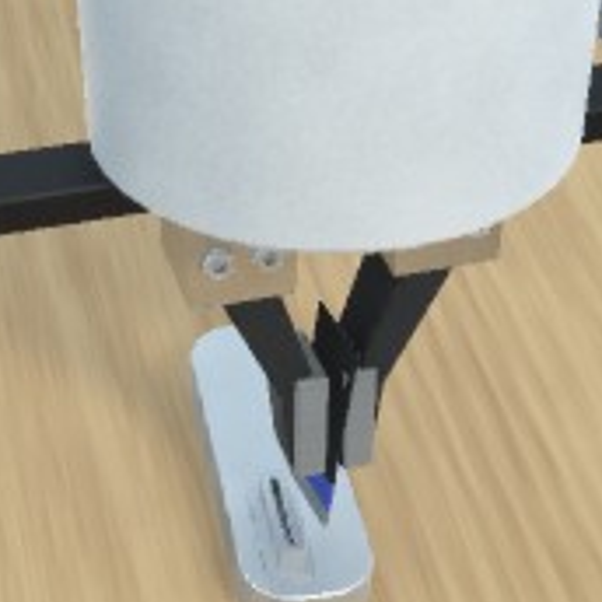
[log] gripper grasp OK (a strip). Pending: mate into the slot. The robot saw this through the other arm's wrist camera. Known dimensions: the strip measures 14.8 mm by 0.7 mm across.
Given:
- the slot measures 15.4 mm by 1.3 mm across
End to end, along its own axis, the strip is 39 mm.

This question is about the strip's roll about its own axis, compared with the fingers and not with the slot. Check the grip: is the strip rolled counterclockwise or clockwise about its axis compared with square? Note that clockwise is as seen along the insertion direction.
Counterclockwise
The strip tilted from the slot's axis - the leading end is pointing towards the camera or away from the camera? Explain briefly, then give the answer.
If it were straight, the strip would be seen about 40° from end-on
It's seen about 47° from end-on
Its top leans 47 - 40 = 7° away from the camera, so its leading end points towards the camera
Answer: Towards
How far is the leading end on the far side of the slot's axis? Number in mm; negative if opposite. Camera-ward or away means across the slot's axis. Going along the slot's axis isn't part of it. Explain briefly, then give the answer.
Leading end at [308, 499], slot at [281, 509]
Gap along the axis ≈ 0.7 mm
Pushed straight in, it lands at [307, 501]
Its miss has a component of 9.3 px away from the camera
Scale that way ≈ 4.29 px/mm
Offset = 9.3 / 4.29 = 2.2 mm
Answer: 2.2
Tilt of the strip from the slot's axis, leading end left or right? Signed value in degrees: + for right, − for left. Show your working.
Leading end at [308, 499]
30 mm back along its center line: [331, 369]
If it were straight, that would be at [316, 381]
The difference has a component of 14.2 px right
At about 6.06 px/mm, that's 14.2 / 6.06 = 2.3 mm
Its top leans asin(2.3 / 30) = 4° that way, so its leading end points left
Answer: -4
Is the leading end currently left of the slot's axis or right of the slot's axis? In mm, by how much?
4.6 mm right
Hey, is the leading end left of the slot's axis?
No
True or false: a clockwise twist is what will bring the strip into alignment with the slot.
True
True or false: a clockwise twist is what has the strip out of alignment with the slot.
False
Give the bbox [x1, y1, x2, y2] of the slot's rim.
[269, 476, 294, 543]
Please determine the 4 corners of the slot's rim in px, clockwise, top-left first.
[269, 477], [276, 476], [294, 542], [287, 543]
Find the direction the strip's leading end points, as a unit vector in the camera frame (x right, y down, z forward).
[-0.06, 0.76, 0.65]
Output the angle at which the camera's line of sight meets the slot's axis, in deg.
40
